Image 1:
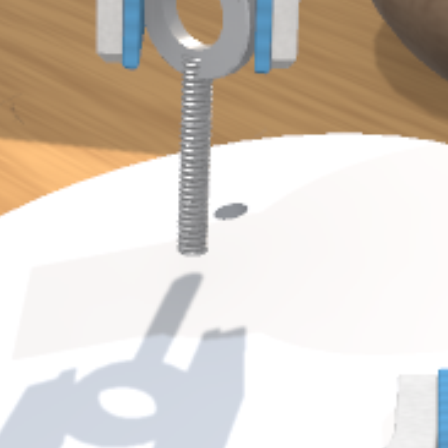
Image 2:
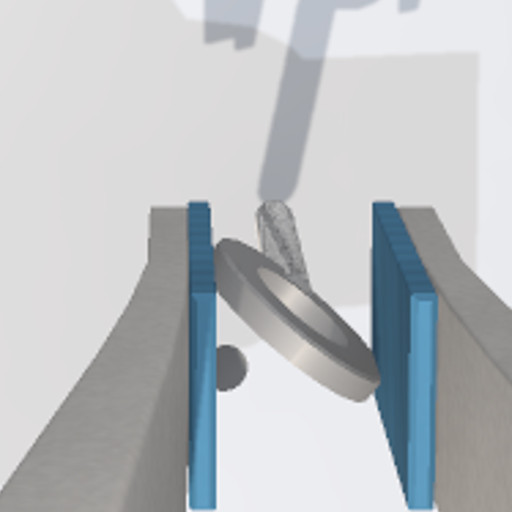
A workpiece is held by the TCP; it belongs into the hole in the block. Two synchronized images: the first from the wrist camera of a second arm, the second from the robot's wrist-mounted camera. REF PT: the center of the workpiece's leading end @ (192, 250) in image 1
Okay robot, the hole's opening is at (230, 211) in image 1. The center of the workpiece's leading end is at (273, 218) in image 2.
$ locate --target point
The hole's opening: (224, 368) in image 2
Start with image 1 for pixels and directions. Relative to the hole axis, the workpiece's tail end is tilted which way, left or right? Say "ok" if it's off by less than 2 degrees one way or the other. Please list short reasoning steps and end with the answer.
Tip at (192, 250)
30 mm back along its center line: (198, 27)
If it were straight, that would be at (142, 34)
The difference has a component of 56.9 px right
At about 8.24 px/mm, that's 56.9 / 8.24 = 6.9 mm
Its tail end leans asin(6.9 / 30) = 13° that way, so its tip points left
Final answer: right
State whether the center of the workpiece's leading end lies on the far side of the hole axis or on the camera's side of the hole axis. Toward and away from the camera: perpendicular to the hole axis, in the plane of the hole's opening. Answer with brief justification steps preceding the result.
Image 1: tip at (192, 250), hole at (230, 211)
Image 2: tip at (273, 218), hole at (224, 368)
Let g be the gap along the axis, d the offset away from image 1's camera, and s the offset to the right in image 1
s ≈ -6.0 mm
In image 1 it looks -3.8 mm out along the axis: 0.91 g + 0.42 d + 0.01 s = -3.8
In image 2 it looks -7.5 mm out along the axis: 0.38 g + 0.77 d - 0.51 s = -7.5
Solving: g = 2.9 mm, d = -15.1 mm
Final answer: camera's side
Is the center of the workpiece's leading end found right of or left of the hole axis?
left
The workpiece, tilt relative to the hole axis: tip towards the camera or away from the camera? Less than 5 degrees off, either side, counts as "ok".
ok
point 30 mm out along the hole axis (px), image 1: (185, 6)
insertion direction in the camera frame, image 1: [0.16, 0.90, 0.40]
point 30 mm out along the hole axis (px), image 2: (313, 468)
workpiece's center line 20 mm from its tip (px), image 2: (285, 275)
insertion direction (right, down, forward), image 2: [-0.23, -0.08, 0.97]
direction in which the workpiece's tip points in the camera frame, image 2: [0.00, -0.12, 0.99]
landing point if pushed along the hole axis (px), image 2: (265, 212)
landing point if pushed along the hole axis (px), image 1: (197, 270)
